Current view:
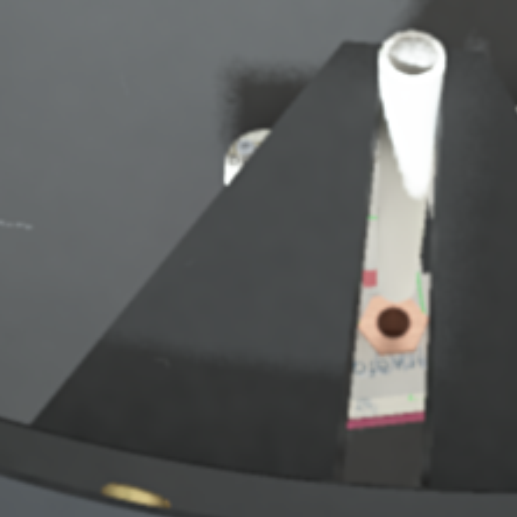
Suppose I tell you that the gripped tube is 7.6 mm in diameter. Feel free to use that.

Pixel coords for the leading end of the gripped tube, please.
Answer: (396, 284)

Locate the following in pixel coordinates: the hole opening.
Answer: (393, 322)

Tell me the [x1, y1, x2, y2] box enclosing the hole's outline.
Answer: [375, 306, 410, 338]

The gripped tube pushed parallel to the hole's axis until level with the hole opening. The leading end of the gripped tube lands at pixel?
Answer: (393, 323)

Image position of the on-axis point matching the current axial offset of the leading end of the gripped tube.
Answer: (396, 284)

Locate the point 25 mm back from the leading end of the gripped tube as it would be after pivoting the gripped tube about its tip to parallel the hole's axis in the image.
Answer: (399, 236)

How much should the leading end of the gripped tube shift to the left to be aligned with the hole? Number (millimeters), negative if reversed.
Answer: 0.0

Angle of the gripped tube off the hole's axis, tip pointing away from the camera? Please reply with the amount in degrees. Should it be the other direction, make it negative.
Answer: 0
